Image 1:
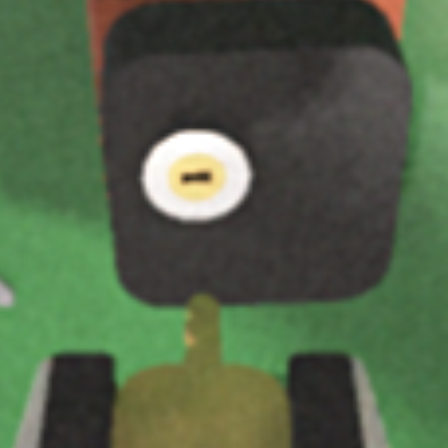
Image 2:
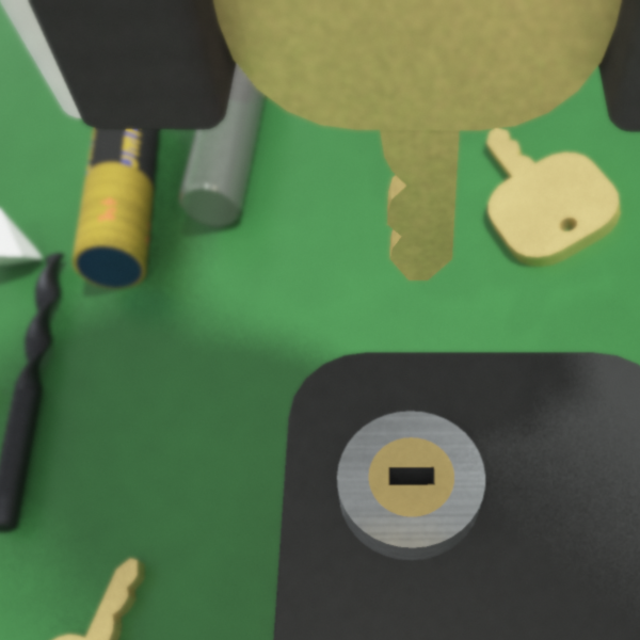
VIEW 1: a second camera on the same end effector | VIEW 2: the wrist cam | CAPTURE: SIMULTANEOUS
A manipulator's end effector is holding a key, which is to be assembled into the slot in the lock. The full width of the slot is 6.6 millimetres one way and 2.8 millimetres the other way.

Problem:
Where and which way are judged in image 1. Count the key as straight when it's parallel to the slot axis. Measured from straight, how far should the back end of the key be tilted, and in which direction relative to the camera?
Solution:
2°, away from the camera
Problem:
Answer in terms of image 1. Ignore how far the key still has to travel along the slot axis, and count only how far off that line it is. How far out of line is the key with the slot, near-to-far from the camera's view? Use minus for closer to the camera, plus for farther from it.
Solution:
-4.0 mm
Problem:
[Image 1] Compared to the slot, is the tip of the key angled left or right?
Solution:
Right.
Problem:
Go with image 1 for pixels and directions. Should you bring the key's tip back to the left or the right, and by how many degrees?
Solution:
The left, 2°
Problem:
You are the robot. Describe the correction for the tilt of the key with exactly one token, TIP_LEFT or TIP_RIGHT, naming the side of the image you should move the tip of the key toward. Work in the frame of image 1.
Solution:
TIP_LEFT
